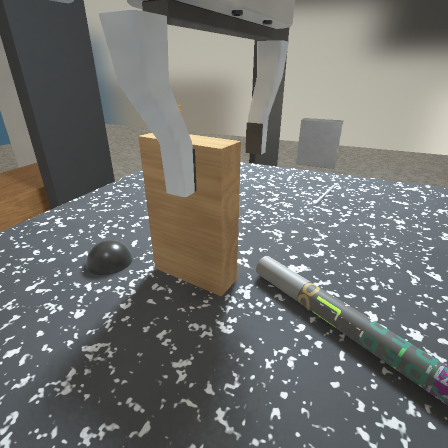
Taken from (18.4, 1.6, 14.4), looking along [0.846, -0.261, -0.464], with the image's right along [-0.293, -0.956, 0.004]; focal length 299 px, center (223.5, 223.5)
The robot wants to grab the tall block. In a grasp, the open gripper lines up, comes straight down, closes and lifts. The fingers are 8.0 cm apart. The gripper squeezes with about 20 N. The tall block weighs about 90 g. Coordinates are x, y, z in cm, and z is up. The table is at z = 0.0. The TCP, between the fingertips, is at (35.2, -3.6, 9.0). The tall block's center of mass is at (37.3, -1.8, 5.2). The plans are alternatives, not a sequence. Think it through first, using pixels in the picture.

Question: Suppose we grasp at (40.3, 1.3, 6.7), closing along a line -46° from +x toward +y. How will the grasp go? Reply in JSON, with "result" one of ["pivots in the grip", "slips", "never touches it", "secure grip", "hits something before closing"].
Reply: Open fingertips: (96, 203) and (174, 170)
Their height above the table: 6.7 cm
Way in: clear.
Between the pads: nothing. They close 0.5 cm to the side of it.
Answer: {"result": "never touches it"}

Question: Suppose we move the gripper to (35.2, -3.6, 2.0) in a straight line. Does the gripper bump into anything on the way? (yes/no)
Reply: Path of the gripper's tip: (225, 168) to (224, 264)
Height above the table: 9.0 cm to 2.0 cm
After 5.5 cm, the body of the gripper hits the tall block at (227, 139).
Answer: yes

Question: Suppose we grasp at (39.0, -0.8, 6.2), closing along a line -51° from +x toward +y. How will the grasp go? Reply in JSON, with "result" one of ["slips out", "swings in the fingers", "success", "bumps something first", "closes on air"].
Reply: Open fingertips: (129, 213) and (205, 178)
Their height above the table: 6.2 cm
Way in: clear.
The fingers overlap it by 4.2 cm from their tips.
Width at the pads: 2.2 cm
Once gripped, the pads press on it head-on.
Weight: about 90 g
Center of mass: (191, 213), 2.0 cm horizontally from the middle of where it's gripped
The pads can hold that.
Answer: {"result": "success"}

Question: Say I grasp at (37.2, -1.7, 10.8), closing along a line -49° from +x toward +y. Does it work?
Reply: Open fingertips: (137, 146) and (220, 124)
Their height above the table: 10.8 cm
Way in: clear.
Between the pads: nothing. They close 0.3 cm short of it.
Answer: No

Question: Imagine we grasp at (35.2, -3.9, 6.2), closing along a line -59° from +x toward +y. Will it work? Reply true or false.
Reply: Open fingertips: (183, 232) and (264, 192)
Their height above the table: 6.2 cm
Way in: clear.
The fingers overlap it by 4.3 cm from their tips.
Width at the pads: 2.3 cm
Once gripped, the pads press on it about 5° from head-on.
Weight: about 90 g
Center of mass: (191, 213), 3.0 cm horizontally from the middle of where it's gripped
The pads can hold that.
Answer: true

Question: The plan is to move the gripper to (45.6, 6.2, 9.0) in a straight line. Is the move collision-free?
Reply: Path of the gripper's tip: (225, 168) to (71, 141)
Height above the table: 9.0 cm to 9.0 cm
Nothing is in the way.
Answer: Yes.
